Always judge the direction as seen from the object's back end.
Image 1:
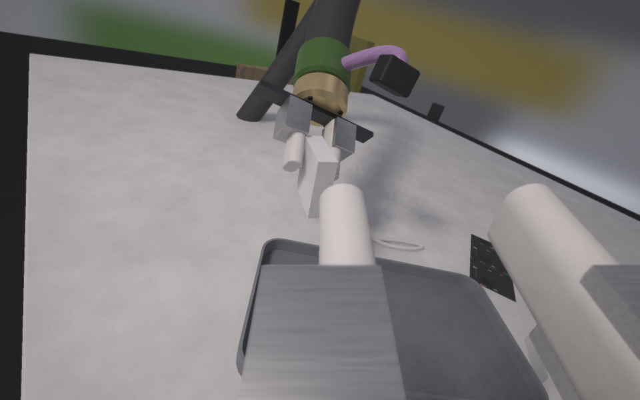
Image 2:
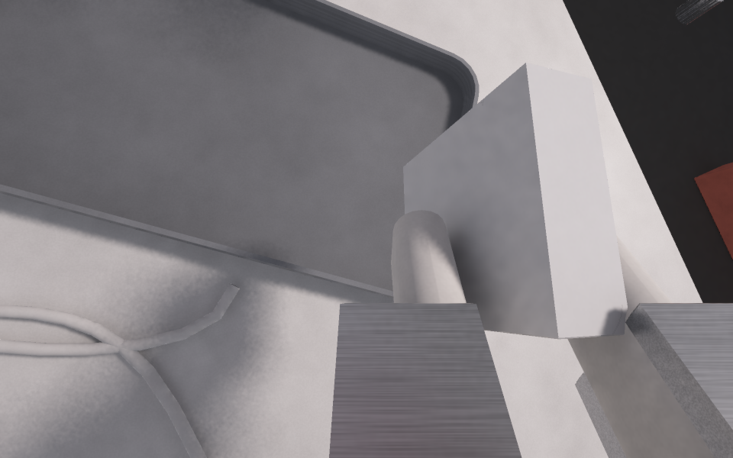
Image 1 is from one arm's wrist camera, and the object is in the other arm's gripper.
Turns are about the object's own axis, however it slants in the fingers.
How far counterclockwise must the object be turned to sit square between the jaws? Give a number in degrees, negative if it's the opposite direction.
19
